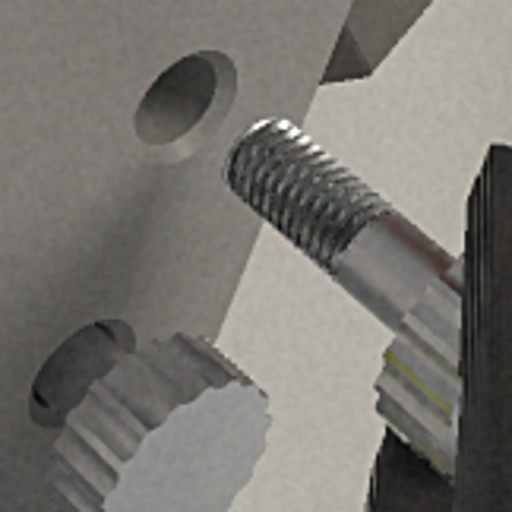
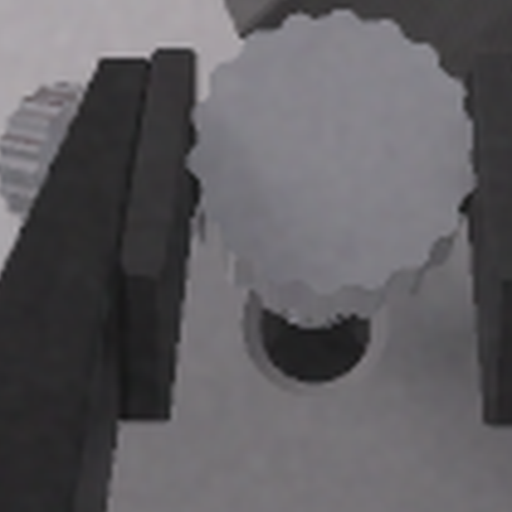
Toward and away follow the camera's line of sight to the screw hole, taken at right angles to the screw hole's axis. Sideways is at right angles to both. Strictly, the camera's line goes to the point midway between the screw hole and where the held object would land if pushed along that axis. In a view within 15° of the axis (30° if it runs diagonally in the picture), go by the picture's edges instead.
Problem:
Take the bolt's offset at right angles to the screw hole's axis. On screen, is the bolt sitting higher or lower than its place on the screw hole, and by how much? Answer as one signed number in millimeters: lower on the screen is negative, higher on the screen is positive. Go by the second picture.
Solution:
+1.0 mm

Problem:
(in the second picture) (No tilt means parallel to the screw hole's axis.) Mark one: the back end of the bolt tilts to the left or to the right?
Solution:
right

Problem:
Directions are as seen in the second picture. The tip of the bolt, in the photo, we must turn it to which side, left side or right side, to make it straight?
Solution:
right

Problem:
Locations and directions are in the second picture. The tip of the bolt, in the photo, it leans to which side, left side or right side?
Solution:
left
